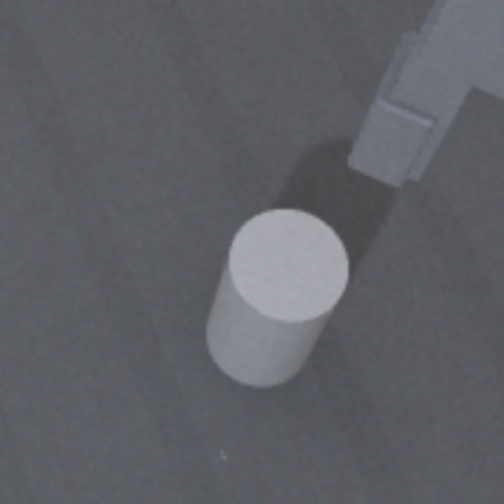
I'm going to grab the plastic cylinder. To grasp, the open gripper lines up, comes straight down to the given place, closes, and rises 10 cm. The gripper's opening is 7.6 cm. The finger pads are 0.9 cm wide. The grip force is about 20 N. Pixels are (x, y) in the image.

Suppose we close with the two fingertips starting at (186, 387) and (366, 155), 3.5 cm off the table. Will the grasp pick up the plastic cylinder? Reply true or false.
true
